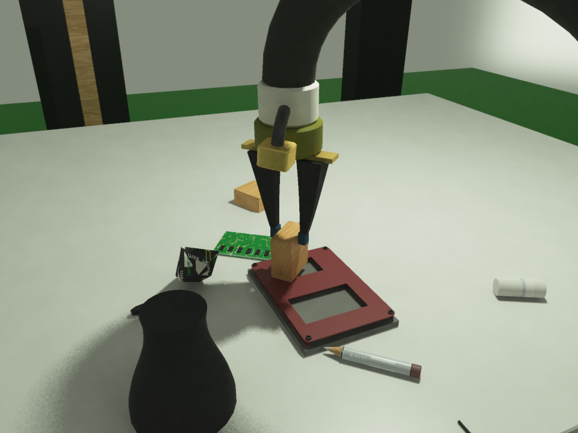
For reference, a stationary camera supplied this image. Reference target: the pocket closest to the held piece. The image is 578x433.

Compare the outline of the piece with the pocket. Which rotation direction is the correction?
Clockwise

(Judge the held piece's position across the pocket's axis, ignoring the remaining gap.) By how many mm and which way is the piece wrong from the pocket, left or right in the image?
10 mm left
